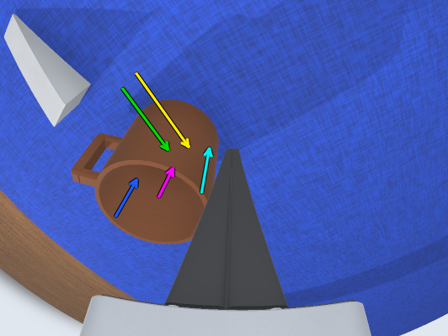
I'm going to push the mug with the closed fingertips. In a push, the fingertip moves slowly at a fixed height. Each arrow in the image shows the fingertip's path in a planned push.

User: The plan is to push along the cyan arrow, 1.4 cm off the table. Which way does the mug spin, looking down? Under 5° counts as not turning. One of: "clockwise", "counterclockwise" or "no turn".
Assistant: counterclockwise
